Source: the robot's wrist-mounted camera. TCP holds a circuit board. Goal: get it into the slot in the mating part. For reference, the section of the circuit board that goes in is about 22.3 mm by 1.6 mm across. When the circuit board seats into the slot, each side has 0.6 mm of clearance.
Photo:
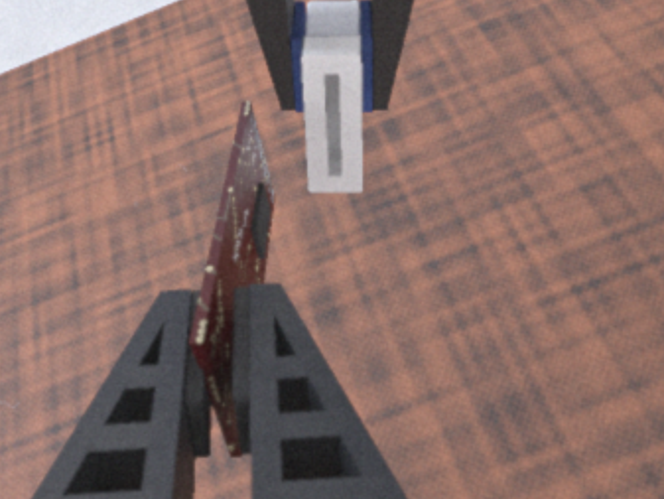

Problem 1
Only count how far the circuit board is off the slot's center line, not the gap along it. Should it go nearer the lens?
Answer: Yes
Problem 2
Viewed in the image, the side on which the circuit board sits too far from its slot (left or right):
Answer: Left
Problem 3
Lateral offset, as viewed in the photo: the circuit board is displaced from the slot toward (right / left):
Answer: Left
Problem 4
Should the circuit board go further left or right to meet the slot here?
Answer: right
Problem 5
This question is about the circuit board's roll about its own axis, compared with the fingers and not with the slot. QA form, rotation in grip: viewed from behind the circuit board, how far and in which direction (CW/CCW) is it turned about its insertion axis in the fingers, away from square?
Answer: 8° CCW
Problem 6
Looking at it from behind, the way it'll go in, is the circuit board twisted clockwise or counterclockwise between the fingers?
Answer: counterclockwise
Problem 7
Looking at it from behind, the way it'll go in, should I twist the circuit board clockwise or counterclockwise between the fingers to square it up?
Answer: clockwise
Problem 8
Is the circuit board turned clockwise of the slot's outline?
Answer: No.
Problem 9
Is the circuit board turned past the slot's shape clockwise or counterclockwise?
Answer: counterclockwise
